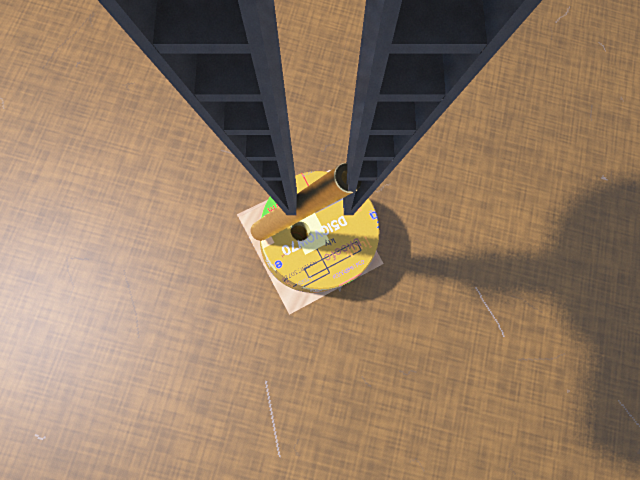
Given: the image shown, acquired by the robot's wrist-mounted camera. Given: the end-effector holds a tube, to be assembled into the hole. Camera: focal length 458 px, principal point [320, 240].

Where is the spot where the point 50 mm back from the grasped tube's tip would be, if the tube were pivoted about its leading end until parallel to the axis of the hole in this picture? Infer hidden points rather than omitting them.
[261, 195]
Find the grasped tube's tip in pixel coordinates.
[260, 231]
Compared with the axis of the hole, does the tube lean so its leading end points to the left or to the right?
Left
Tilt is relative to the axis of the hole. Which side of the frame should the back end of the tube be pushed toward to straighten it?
Left
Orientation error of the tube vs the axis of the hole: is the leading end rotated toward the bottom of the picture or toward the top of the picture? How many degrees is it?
Down, 1°
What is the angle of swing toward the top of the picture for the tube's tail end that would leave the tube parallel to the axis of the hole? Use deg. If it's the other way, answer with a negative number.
-1
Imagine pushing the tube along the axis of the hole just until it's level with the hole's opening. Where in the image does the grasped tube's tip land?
[260, 233]
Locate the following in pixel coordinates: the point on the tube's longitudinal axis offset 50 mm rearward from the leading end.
[318, 195]
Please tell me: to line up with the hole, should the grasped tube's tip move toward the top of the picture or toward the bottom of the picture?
Up
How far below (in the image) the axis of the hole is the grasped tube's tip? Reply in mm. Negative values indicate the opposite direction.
1.5
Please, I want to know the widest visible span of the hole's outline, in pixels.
20 px
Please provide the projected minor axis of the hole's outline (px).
19 px
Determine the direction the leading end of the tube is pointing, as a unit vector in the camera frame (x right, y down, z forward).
[-0.42, 0.17, 0.89]
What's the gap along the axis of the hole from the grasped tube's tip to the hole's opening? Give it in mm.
Can't tell exactly when looking along the axis: about 0 to 17 mm. A look from the side would settle it.
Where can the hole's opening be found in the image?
[300, 230]
